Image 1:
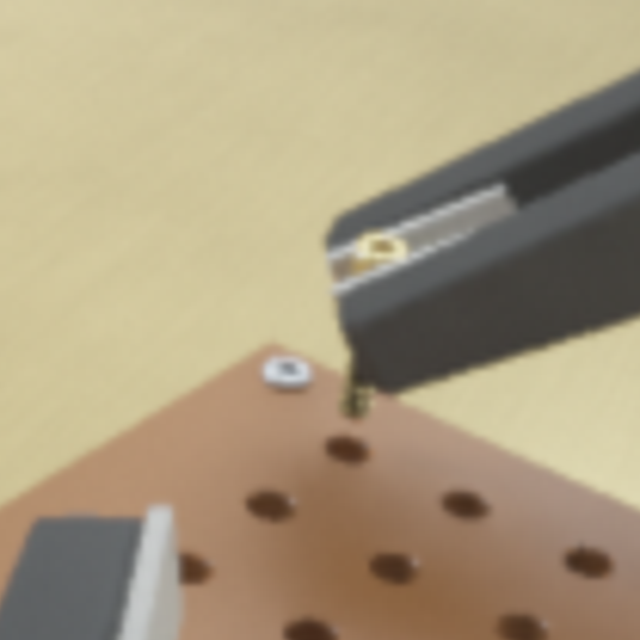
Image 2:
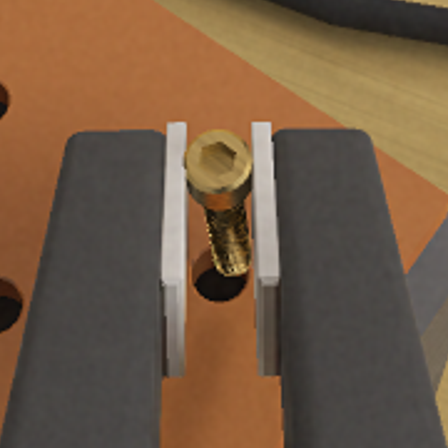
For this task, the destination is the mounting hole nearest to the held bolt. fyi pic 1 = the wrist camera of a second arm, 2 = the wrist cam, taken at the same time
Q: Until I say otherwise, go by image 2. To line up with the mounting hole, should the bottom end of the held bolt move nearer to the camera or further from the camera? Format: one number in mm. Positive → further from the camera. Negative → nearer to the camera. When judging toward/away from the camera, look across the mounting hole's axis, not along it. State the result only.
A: 0.1
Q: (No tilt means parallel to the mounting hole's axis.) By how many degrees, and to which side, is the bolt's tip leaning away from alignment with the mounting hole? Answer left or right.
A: 3 degrees, right
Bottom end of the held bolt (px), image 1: (353, 412)
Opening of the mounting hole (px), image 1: (348, 449)
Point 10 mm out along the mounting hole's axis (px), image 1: (365, 355)
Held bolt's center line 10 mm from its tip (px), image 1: (370, 319)
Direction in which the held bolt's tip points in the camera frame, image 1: [-0.16, 0.87, 0.46]
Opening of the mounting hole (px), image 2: (219, 273)
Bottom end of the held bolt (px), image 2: (232, 258)
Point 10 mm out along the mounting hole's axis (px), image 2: (216, 223)
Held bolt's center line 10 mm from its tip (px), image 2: (224, 204)
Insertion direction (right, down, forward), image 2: [0.02, 0.58, 0.81]
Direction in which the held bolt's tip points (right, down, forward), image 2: [0.07, 0.59, 0.80]
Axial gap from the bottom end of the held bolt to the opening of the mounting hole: 3.3 mm
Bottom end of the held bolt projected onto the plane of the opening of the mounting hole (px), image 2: (233, 274)
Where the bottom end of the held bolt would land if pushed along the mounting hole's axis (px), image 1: (348, 442)
